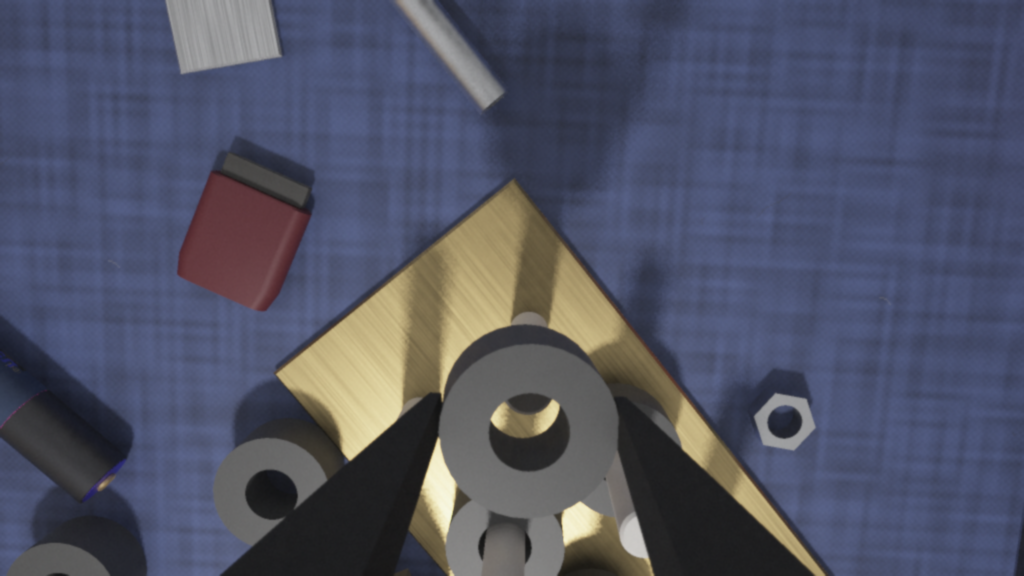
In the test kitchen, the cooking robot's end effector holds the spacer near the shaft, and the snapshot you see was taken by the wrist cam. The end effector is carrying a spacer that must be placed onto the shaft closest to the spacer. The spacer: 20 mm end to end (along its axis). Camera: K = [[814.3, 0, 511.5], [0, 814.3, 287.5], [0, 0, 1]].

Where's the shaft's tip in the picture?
[527, 390]

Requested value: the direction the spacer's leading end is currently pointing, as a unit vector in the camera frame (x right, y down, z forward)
[-0.05, -0.15, 0.99]

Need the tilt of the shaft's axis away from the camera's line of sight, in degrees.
15

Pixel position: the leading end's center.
[523, 402]

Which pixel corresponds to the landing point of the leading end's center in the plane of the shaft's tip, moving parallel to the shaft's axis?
[523, 396]

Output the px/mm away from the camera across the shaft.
4.5

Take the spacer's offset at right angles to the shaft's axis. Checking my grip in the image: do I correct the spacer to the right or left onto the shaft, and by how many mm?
Right, 1 mm

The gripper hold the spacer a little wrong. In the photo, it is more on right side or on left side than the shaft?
Left side

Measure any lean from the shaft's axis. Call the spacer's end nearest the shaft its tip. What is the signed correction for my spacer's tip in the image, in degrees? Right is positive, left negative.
4°

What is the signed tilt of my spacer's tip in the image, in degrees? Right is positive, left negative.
-4°

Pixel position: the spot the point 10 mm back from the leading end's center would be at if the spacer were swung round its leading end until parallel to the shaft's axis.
[522, 417]

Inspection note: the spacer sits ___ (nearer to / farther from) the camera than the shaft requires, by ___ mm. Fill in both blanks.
Farther from, 1 mm

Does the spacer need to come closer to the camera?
Yes.

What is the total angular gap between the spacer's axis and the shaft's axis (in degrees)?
4
